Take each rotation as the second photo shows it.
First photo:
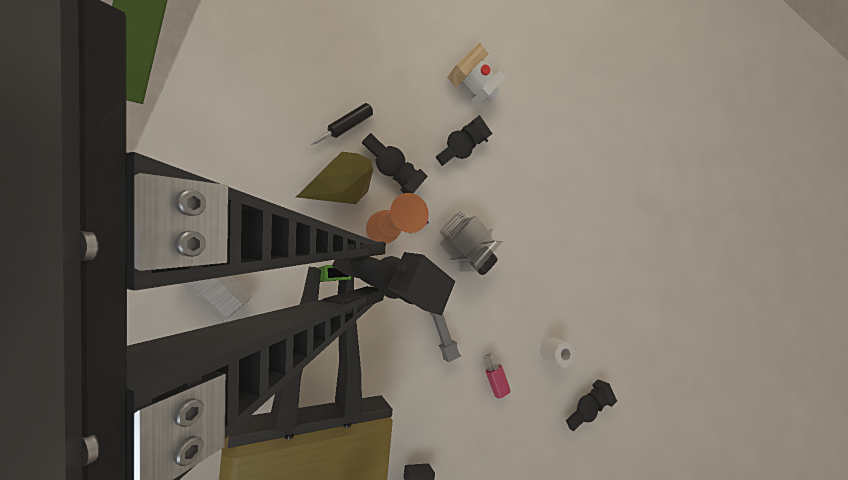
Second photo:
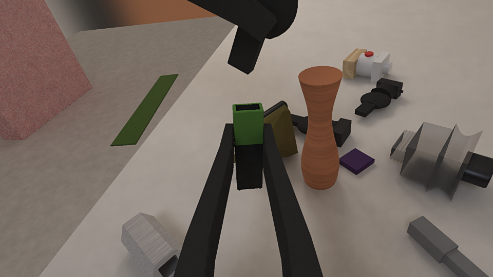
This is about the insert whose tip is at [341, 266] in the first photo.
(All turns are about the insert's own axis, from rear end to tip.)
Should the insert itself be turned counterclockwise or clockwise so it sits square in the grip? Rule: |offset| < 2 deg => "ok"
Counterclockwise

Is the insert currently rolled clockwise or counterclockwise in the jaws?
Clockwise
